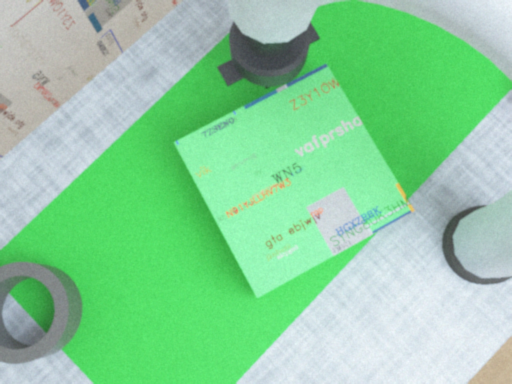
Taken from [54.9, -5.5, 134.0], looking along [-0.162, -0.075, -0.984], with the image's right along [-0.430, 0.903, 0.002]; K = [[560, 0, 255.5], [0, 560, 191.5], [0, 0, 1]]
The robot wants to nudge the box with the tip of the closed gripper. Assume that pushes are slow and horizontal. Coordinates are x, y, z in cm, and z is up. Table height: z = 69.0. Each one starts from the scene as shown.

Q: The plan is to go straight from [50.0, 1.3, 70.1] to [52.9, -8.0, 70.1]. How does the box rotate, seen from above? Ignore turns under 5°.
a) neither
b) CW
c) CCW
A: b

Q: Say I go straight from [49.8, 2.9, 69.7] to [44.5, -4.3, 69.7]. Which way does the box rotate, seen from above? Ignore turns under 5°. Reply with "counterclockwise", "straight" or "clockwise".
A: straight

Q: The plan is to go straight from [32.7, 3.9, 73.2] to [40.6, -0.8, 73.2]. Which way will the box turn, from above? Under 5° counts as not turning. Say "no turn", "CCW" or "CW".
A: CW

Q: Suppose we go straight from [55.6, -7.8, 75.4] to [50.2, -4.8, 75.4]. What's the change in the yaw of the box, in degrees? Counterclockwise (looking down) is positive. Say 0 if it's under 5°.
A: 11

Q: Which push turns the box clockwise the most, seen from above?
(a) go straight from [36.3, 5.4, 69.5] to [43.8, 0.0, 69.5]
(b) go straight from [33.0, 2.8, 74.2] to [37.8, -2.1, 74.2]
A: (a)

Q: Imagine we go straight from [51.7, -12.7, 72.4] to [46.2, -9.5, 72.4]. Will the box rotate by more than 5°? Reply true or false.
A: false

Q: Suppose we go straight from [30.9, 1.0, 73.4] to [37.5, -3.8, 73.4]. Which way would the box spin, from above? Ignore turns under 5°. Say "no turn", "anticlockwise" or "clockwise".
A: no turn

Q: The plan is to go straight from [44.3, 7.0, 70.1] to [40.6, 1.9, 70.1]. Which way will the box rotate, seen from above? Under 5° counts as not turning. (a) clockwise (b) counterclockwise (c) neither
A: b
